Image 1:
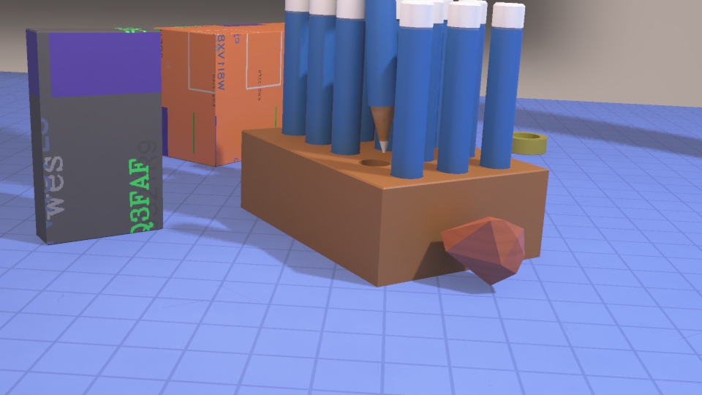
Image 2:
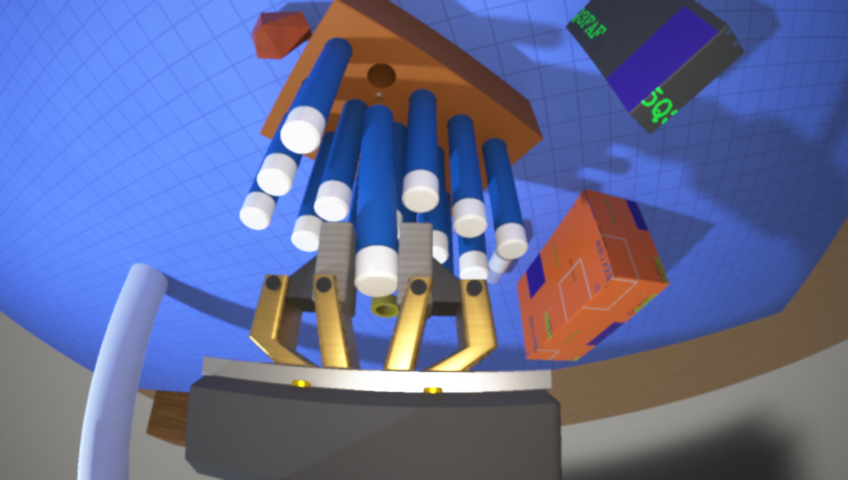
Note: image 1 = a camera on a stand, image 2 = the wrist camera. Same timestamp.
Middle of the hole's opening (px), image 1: (374, 163)
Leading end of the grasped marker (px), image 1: (384, 152)
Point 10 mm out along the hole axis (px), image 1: (375, 140)
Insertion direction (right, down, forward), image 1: [-0.04, 0.97, 0.26]
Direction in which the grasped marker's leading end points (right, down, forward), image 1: [0.03, 0.98, 0.22]
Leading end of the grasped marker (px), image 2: (378, 93)
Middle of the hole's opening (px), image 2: (381, 76)
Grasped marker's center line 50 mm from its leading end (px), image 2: (377, 157)
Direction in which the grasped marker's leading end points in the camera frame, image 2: [-0.08, -0.78, 0.63]
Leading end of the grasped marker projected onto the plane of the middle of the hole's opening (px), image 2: (379, 90)
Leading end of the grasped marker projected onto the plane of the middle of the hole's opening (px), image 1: (383, 160)
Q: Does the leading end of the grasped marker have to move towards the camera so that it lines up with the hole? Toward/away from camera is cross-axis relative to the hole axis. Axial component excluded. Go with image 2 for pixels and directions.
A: Yes
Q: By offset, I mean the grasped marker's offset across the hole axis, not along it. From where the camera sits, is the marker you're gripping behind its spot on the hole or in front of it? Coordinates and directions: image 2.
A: Behind
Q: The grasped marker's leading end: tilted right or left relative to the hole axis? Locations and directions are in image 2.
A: Left
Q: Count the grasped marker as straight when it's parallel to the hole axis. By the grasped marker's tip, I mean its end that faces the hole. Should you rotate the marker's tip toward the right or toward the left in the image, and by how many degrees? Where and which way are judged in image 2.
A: Toward the right, 5°
